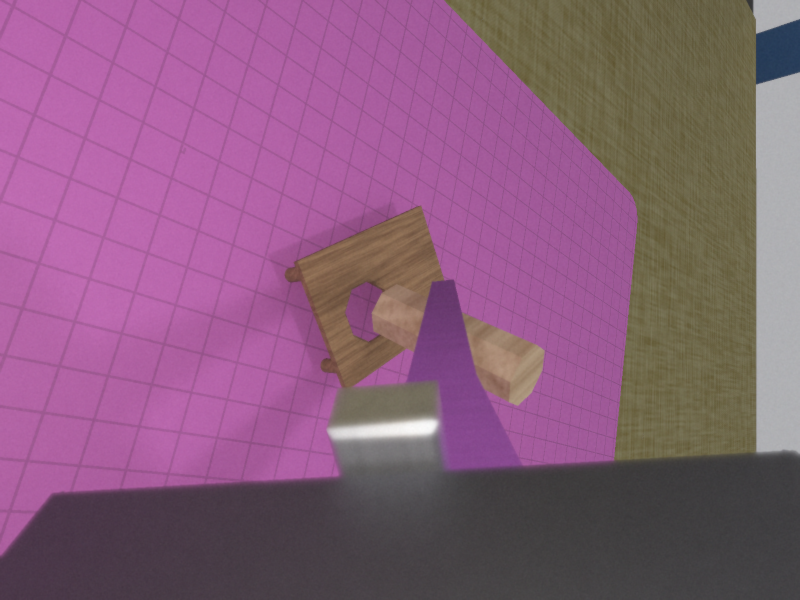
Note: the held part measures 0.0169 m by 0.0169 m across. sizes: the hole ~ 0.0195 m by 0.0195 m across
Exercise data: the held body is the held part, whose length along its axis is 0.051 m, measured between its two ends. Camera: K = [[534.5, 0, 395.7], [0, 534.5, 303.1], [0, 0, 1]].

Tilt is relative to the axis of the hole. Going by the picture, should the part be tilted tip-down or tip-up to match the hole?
tip-down
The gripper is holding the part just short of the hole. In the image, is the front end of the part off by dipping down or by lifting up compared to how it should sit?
up
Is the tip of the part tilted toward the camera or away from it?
toward
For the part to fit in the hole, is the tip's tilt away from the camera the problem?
No
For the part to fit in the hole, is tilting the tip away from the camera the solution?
Yes
